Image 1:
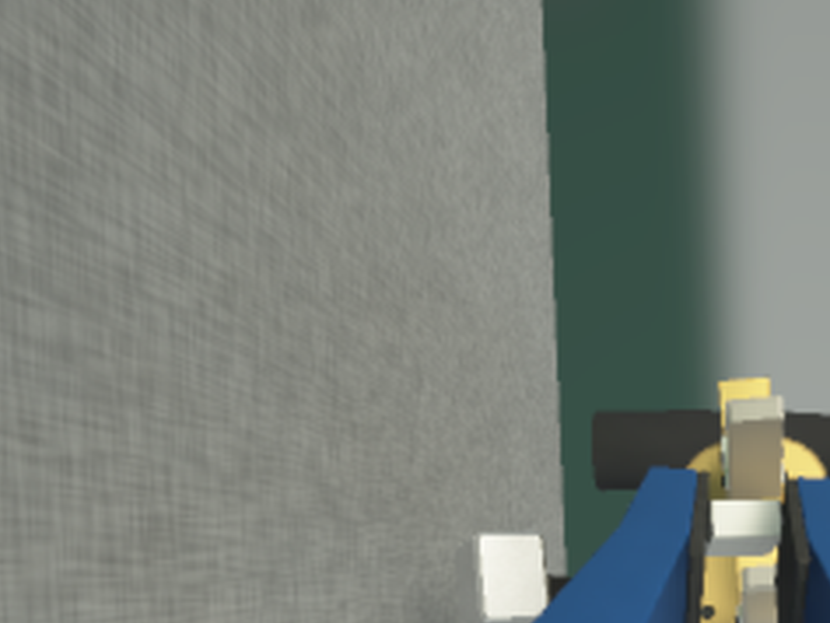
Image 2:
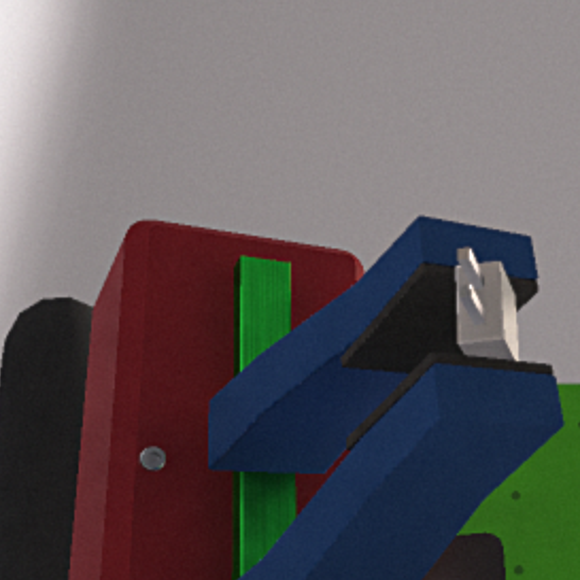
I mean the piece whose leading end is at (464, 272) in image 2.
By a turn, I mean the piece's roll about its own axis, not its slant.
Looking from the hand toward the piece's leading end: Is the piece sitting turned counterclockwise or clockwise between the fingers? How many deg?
Counterclockwise, 5.6°
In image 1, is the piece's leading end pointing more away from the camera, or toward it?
Away
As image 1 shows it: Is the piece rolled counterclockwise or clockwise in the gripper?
Counterclockwise
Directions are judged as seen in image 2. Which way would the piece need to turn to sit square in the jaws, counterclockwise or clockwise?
Counterclockwise
